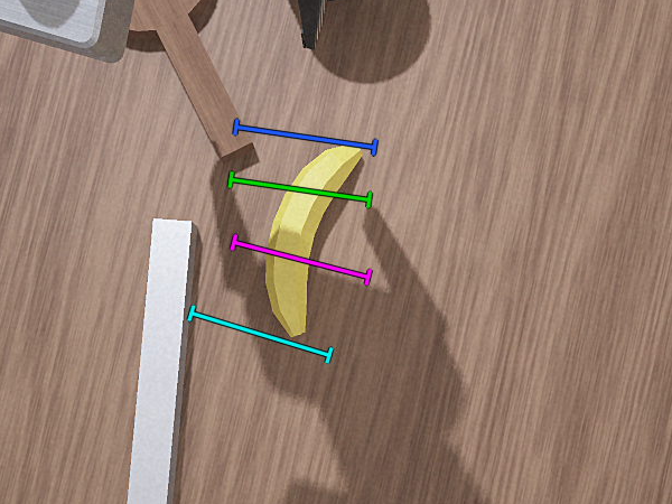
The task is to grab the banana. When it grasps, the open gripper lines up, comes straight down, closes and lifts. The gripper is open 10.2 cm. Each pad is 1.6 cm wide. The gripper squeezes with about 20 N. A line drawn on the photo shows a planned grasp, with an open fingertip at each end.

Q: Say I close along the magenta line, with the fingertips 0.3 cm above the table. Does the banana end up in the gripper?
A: Yes
